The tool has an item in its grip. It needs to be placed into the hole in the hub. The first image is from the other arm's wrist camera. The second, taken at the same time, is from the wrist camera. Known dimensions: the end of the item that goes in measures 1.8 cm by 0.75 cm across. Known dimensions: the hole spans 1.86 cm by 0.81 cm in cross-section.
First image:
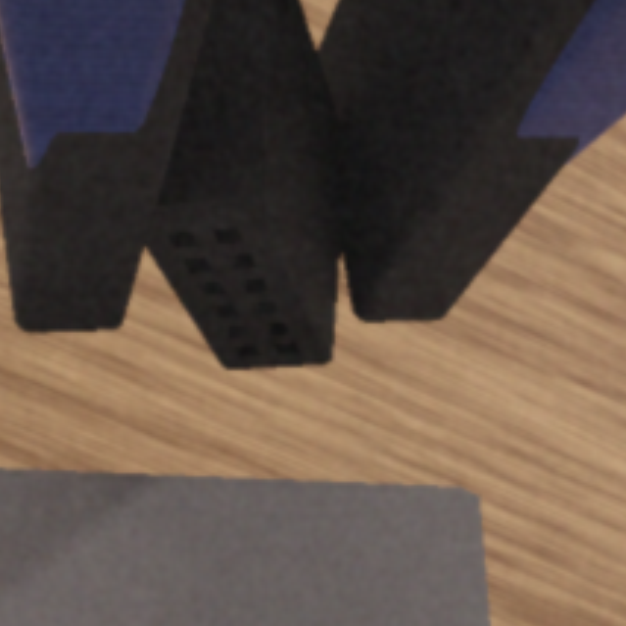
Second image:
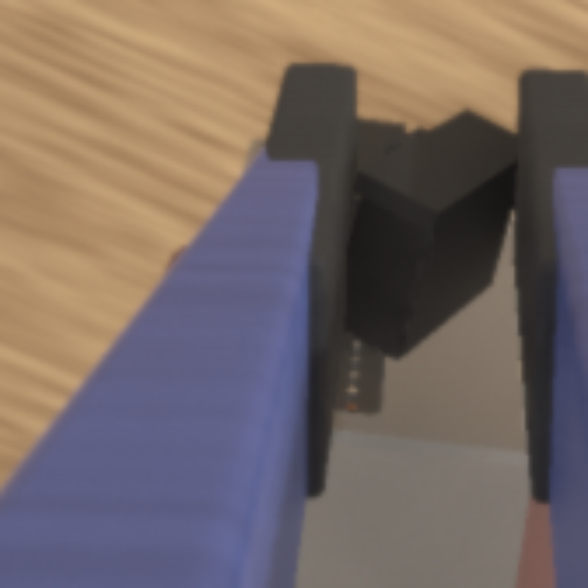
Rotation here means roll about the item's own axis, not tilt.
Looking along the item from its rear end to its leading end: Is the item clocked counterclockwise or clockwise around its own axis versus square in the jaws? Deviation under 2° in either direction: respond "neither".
clockwise
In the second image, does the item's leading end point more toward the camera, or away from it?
away
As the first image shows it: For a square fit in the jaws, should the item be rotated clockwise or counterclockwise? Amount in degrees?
29° clockwise
